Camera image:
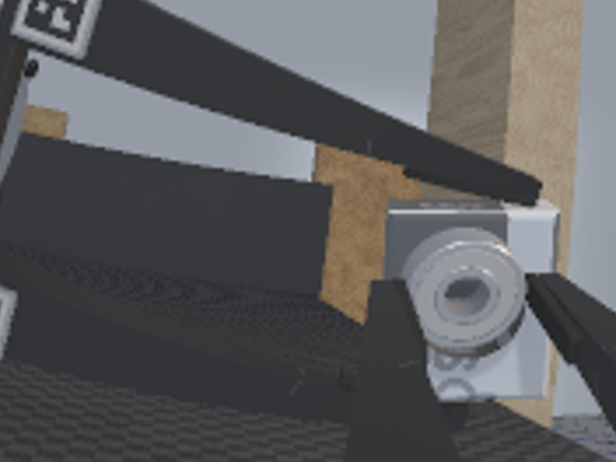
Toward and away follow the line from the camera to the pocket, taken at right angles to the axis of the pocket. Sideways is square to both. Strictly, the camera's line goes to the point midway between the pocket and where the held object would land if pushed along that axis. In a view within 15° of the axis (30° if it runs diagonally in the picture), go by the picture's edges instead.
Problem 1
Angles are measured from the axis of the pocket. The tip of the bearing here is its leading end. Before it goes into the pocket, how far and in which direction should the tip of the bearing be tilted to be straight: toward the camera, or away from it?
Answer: 11.8° away from the camera
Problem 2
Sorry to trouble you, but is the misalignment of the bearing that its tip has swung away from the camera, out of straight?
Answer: No
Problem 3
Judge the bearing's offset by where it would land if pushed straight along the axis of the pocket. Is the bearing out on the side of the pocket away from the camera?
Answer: No
